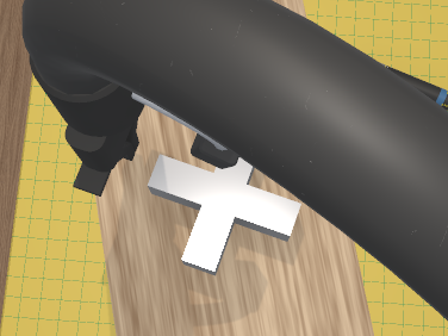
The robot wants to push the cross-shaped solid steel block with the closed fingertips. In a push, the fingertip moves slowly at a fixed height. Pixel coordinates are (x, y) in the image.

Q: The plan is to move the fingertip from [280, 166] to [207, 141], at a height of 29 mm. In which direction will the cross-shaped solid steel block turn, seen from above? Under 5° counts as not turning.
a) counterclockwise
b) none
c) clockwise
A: a
